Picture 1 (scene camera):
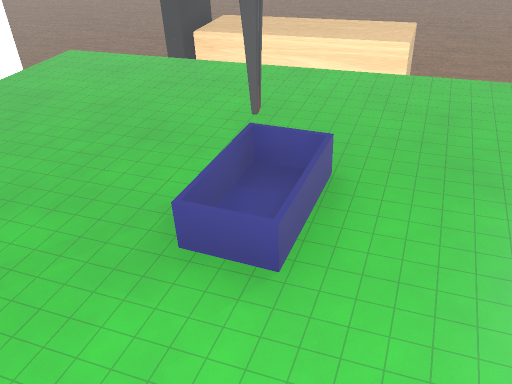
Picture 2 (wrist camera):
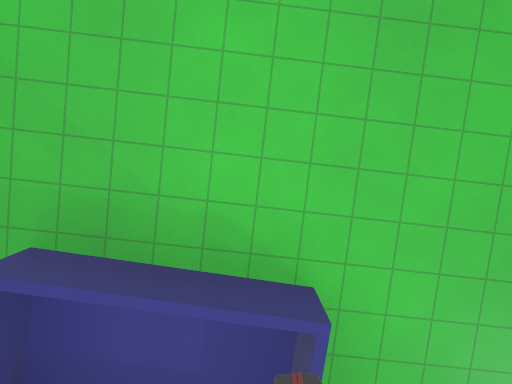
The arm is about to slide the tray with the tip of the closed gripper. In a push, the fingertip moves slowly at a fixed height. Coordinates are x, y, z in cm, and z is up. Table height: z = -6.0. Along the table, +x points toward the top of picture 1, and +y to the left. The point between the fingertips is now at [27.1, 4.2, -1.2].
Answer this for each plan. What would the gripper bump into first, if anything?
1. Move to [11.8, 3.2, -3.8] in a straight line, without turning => The tray
